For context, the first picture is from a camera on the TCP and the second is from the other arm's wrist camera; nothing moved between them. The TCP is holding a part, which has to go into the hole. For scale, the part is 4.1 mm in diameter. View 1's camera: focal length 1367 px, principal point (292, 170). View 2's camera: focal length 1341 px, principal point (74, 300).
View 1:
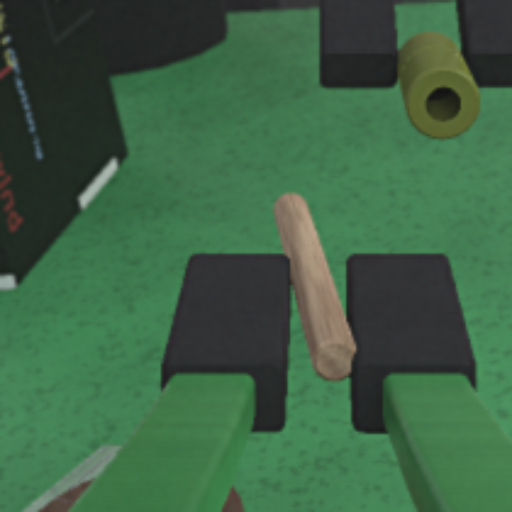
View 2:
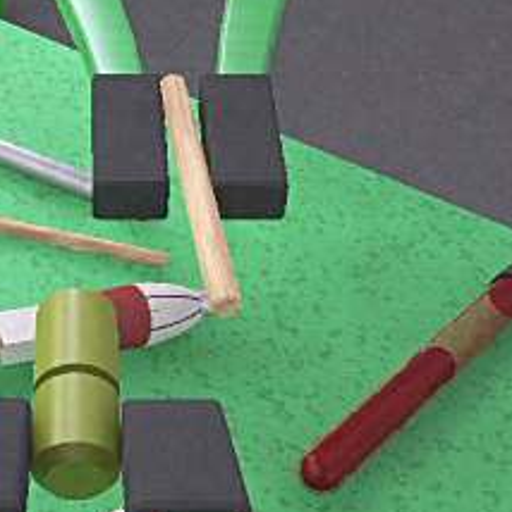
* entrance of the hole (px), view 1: (443, 104)

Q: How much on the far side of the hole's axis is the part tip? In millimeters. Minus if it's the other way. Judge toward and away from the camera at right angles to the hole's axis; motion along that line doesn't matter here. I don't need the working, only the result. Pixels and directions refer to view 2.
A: +11.5

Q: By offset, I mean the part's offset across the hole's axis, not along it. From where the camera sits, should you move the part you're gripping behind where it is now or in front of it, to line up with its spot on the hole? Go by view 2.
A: In front
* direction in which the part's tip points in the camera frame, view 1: [-0.09, -0.25, 0.96]

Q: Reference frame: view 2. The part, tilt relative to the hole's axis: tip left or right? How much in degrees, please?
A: right, 5.7°

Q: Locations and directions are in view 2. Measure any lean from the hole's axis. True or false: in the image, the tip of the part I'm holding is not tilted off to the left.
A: True
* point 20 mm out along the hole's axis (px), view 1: (459, 148)
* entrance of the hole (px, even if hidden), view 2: (76, 314)
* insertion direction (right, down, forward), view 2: [0.00, 0.70, -0.71]
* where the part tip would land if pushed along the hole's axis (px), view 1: (292, 181)
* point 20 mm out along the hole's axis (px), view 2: (77, 201)

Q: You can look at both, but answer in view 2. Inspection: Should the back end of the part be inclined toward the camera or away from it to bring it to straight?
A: The back end should be inclined 2.5° away from the camera.

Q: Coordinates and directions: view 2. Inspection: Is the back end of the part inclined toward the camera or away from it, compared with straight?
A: The back end is inclined 2.5° toward the camera.
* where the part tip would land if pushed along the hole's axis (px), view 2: (233, 373)
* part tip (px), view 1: (290, 209)

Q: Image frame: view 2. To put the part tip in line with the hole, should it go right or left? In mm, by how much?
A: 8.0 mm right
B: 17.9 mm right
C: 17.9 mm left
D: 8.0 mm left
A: C

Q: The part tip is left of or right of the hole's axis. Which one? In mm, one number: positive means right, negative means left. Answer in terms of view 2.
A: +17.9
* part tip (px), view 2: (226, 309)
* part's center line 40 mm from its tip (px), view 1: (327, 334)
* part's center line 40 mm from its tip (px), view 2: (178, 110)
